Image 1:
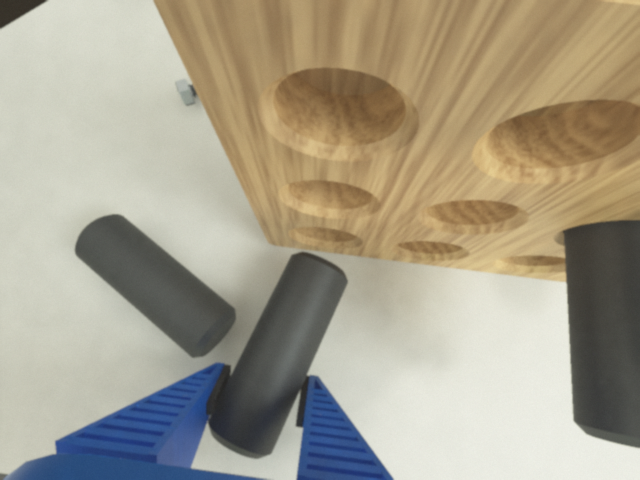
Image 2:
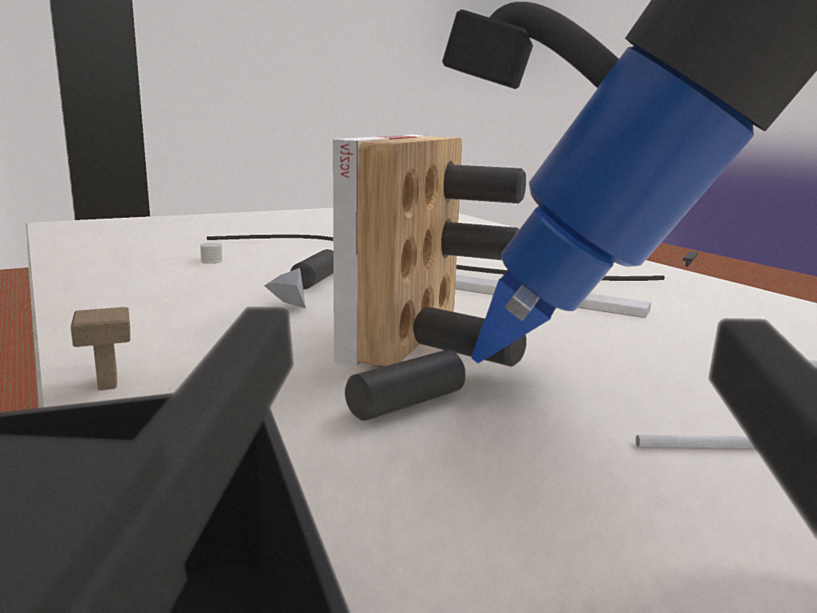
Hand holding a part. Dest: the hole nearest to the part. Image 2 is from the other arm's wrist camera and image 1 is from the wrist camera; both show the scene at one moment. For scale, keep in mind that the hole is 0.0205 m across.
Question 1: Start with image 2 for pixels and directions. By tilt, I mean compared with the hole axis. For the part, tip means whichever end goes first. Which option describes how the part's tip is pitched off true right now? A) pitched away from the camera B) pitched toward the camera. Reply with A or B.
A
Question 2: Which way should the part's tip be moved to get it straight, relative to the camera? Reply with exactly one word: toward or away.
toward
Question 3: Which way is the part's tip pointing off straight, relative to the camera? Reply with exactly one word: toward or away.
away
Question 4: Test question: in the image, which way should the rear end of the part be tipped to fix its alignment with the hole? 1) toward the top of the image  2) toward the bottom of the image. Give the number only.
1
